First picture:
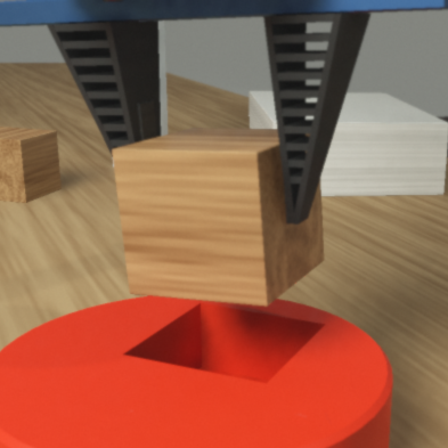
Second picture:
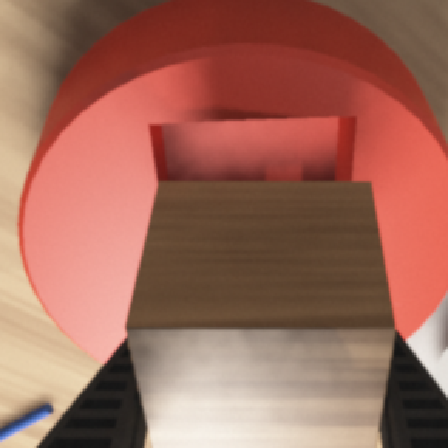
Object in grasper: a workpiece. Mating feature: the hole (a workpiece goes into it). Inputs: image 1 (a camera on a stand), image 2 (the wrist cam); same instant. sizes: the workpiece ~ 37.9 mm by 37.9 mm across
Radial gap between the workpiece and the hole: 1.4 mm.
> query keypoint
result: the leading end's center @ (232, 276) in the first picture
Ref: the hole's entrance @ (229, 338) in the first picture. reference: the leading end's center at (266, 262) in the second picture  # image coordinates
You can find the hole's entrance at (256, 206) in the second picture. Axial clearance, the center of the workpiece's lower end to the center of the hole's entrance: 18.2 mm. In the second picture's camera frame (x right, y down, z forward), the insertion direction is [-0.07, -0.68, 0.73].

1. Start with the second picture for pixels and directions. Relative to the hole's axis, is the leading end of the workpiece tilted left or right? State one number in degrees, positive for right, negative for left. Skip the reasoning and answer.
4
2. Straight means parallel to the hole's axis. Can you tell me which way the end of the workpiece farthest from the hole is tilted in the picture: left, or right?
Left
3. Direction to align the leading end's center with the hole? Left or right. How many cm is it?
left, 0.11 cm
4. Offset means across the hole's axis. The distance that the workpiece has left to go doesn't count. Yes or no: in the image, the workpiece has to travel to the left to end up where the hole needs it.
Yes
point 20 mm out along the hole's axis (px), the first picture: (229, 269)
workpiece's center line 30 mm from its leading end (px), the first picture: (222, 164)
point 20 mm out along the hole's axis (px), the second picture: (261, 266)
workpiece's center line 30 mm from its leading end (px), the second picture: (263, 380)
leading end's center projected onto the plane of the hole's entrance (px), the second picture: (261, 207)
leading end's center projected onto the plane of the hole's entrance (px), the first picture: (232, 339)
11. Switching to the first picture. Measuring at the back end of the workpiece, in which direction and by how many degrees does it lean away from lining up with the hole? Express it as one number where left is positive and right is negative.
+4°
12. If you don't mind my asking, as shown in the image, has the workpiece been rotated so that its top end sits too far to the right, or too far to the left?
Its top end sits 4° too far to the left.
